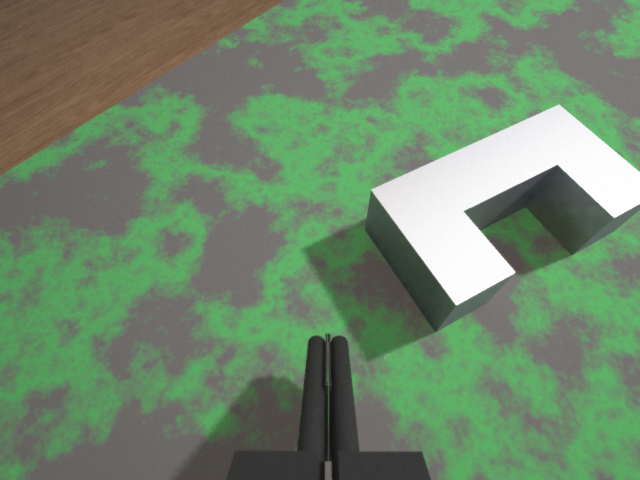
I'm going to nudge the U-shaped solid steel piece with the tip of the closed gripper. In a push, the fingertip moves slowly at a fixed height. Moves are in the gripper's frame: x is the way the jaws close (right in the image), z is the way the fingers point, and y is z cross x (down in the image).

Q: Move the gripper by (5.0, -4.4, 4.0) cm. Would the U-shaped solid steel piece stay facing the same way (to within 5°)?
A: No.
